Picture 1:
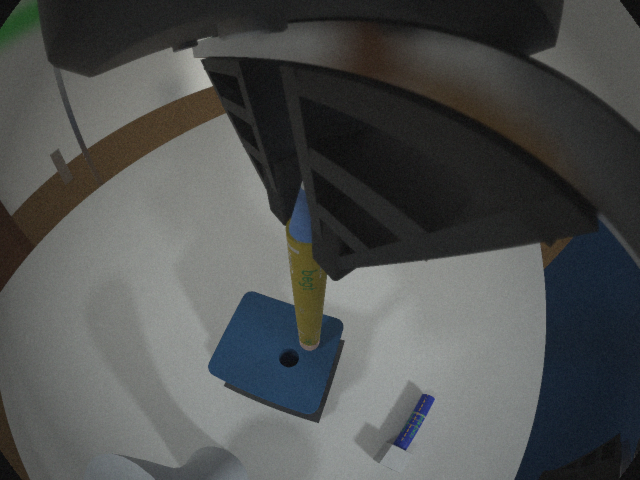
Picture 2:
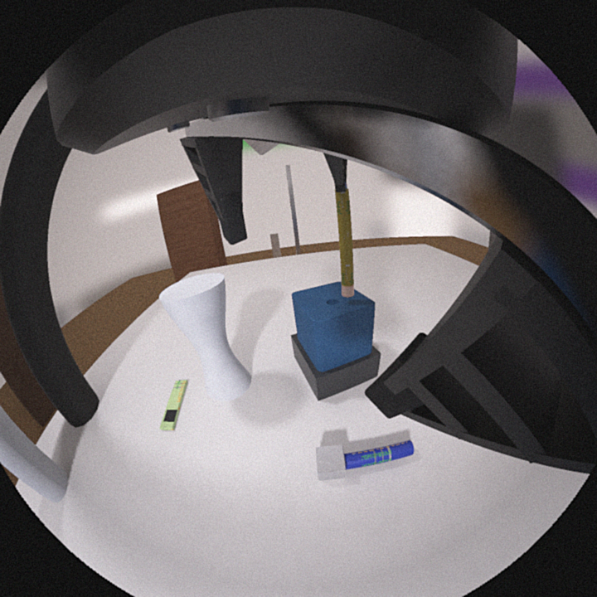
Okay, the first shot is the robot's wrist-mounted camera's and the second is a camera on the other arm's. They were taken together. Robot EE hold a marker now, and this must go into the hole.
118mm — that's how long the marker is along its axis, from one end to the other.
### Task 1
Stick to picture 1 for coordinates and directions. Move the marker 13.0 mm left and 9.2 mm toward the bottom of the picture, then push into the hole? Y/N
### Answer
Yes. It's already straight, so go ahead.
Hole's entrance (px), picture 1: [288, 357]
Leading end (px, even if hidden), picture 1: [309, 341]
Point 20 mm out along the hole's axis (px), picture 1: [285, 350]
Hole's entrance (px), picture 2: [332, 301]
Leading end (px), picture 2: [347, 295]
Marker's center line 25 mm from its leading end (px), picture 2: [347, 271]
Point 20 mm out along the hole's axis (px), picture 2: [331, 283]
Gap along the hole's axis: 7.8 mm
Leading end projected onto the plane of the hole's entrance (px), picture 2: [348, 302]
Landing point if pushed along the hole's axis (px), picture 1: [309, 344]
